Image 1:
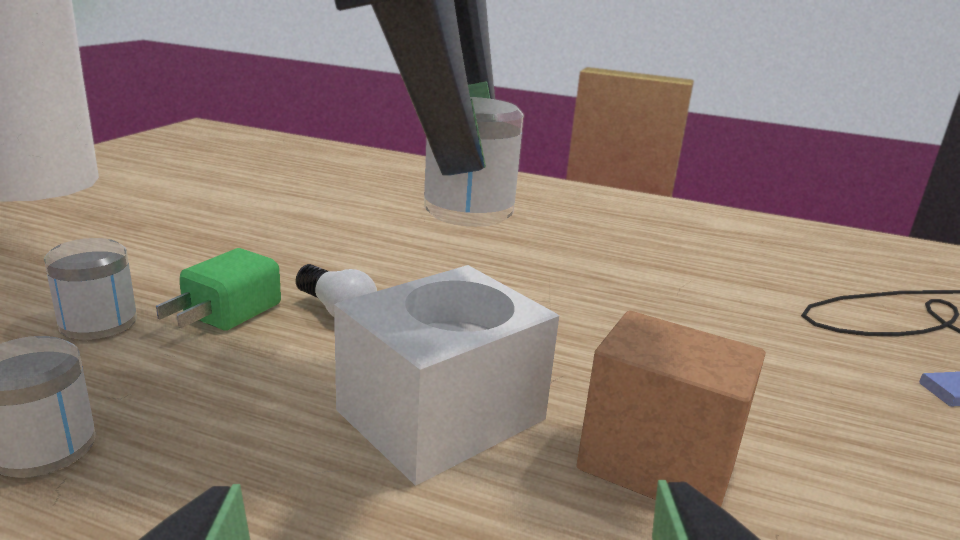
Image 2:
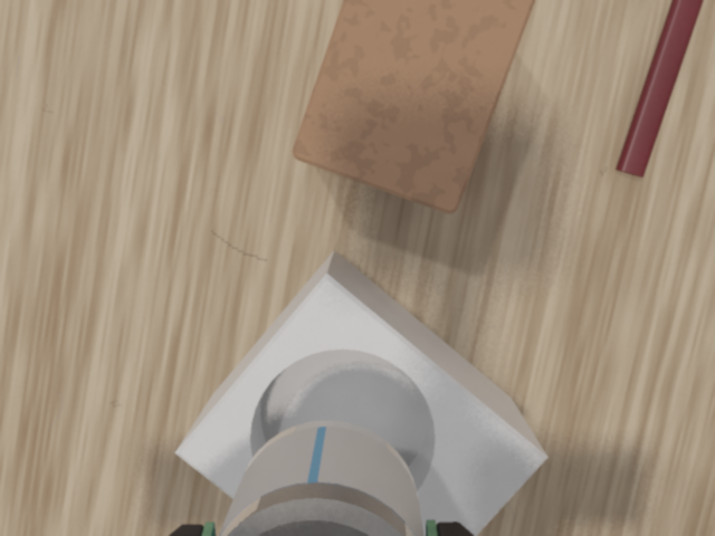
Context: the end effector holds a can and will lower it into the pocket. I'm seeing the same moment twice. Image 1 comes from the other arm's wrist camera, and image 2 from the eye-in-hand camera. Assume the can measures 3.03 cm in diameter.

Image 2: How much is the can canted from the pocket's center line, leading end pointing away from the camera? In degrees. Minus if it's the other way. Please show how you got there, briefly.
If it were straight, the can would be seen about 23° from end-on
It's seen about 23° from end-on
Its rear end leans 23 - 23 = 0°
Answer: 0
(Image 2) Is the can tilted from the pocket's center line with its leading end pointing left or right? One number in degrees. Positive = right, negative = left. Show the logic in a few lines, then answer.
Leading end at (328, 503)
10 mm back along its center line: (325, 529)
If it were straight, that would be at (325, 529)
The difference has a component of 0.4 px left
At about 6.36 px/mm, that's 0.4 / 6.36 = 0.1 mm
Its rear end leans asin(0.1 / 10) = 1° that way, so its leading end points right
Answer: 1
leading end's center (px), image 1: (468, 212)
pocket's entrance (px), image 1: (460, 304)
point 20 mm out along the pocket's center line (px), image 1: (463, 252)
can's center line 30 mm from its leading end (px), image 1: (474, 123)
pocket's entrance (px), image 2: (342, 439)
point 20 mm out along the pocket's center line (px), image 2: (339, 475)
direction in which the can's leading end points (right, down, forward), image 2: [0.01, -0.12, 0.99]
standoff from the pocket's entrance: 34.0 mm
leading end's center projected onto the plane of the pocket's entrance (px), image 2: (335, 436)
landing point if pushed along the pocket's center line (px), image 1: (462, 302)
